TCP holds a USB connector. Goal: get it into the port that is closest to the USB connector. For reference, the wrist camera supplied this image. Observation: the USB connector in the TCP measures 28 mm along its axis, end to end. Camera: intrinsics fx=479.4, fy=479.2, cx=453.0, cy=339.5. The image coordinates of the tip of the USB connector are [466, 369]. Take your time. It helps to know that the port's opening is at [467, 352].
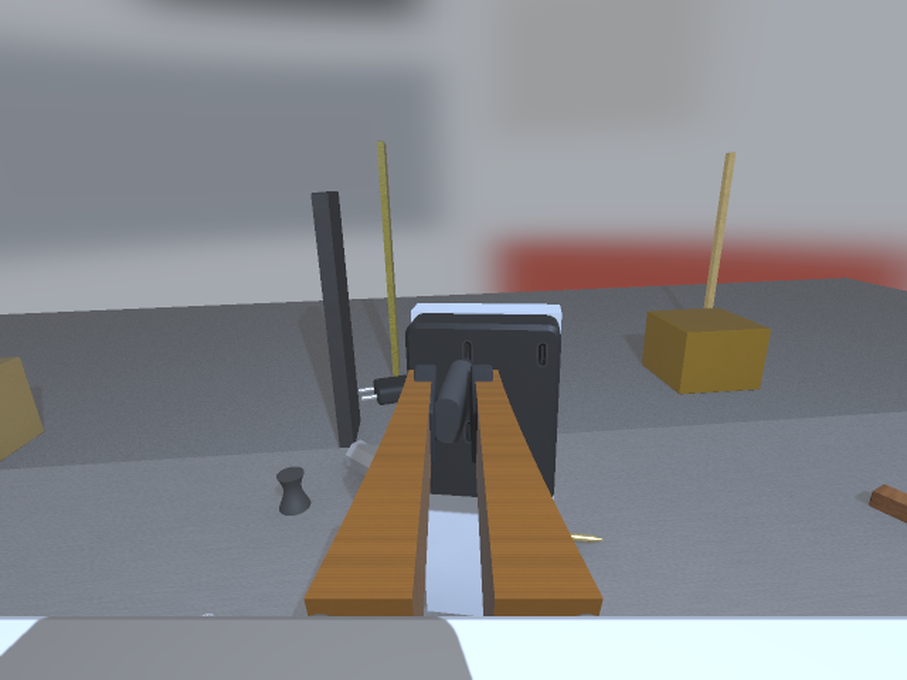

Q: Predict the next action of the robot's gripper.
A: Swing the USB connector's rear end 8° toward the viewer, pivoting on its tip. Roll it 2° anticlockwise, as seen from its rear end. Shift the USB connector 2 mm to the left and 6 mm away from the viewer. Then slide it straight in.
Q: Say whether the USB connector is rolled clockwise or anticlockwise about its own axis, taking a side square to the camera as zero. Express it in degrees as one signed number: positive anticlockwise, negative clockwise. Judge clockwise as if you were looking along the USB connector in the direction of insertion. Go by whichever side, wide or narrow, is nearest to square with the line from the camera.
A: 18
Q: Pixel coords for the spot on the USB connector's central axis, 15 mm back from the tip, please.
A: [456, 395]
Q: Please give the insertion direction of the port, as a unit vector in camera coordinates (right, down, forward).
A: [0.15, -0.31, 0.94]
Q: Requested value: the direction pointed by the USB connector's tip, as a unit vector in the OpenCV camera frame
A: [0.21, -0.44, 0.88]
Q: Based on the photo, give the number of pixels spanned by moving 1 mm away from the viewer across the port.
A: 2.5
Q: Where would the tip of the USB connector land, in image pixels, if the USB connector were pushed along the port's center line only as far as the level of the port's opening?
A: [476, 340]
